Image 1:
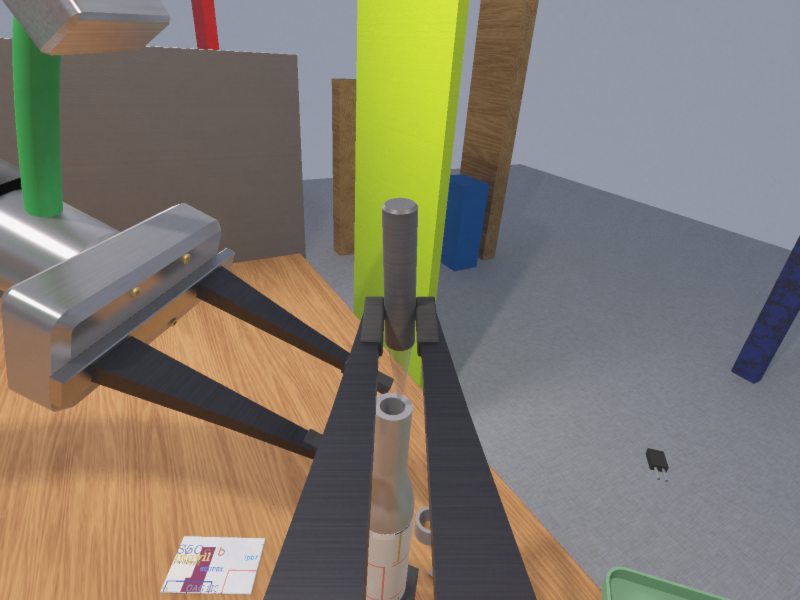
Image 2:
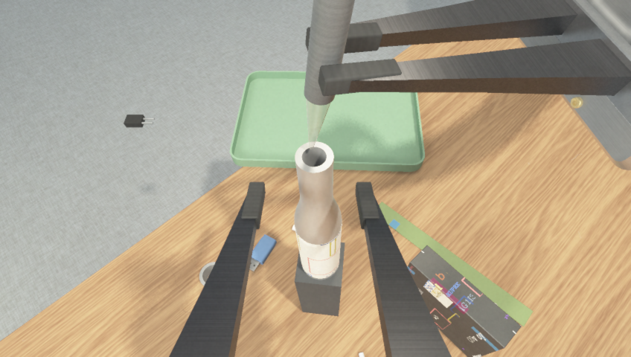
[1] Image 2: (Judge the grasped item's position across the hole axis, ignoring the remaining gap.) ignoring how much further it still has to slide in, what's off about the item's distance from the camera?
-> it's too far
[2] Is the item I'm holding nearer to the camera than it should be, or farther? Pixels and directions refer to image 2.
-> It's farther than it should be.
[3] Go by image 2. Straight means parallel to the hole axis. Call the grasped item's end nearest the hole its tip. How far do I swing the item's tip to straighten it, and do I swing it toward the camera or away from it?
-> 2.1°, toward the camera
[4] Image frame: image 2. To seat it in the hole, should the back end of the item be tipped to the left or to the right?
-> left
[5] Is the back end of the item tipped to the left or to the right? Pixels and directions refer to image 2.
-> right
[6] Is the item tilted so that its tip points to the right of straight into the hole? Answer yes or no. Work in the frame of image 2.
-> no
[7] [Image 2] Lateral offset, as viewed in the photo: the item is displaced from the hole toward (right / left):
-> Left
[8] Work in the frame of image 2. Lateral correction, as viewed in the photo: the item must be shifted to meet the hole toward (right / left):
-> Right
